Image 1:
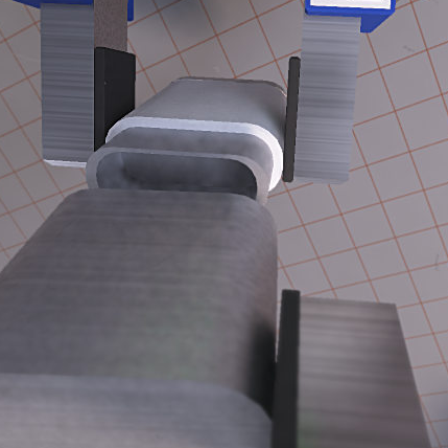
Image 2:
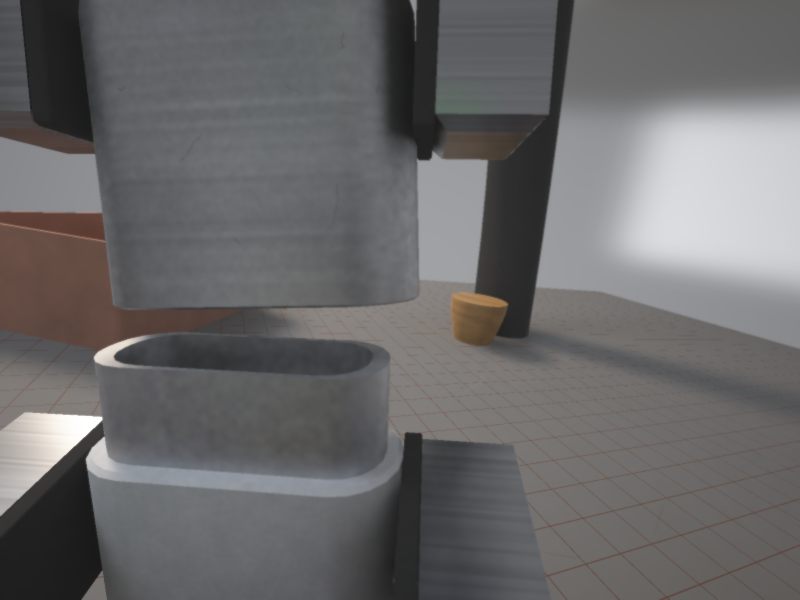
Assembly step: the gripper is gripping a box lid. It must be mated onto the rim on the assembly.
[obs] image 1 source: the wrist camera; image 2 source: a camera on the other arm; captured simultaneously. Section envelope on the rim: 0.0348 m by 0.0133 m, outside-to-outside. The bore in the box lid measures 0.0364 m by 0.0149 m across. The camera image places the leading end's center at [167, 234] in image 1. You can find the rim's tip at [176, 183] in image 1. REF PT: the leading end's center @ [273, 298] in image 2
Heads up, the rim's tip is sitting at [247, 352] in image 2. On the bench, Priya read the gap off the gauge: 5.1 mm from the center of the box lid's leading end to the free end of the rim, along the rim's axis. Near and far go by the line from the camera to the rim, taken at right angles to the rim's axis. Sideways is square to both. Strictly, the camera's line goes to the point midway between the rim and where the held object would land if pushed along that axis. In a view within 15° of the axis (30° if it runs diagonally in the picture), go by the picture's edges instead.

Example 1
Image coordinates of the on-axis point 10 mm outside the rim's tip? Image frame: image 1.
[158, 211]
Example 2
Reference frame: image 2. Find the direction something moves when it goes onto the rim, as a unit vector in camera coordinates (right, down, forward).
[-0.03, 0.98, 0.21]
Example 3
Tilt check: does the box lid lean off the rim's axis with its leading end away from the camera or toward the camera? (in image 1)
toward
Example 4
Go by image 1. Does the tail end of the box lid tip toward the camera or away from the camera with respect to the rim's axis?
away
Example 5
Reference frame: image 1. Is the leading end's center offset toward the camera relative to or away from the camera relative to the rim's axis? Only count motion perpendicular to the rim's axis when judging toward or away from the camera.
away
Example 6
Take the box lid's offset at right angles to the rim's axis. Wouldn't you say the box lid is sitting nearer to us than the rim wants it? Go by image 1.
No
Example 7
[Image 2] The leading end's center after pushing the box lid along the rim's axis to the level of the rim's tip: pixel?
[274, 334]
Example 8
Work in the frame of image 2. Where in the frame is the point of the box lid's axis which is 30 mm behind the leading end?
[257, 66]
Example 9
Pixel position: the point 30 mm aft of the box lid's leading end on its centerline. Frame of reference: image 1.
[103, 393]
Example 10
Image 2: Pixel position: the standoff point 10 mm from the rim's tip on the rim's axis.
[243, 271]
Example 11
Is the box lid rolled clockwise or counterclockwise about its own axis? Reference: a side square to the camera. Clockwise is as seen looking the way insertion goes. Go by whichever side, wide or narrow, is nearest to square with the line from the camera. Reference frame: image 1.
counterclockwise
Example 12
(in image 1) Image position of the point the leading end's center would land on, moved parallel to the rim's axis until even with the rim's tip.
[175, 219]
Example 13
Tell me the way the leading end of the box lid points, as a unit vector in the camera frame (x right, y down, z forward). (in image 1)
[0.01, -0.42, 0.91]
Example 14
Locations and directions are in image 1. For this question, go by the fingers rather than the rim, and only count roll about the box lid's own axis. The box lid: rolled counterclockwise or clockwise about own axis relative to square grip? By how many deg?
0 degrees
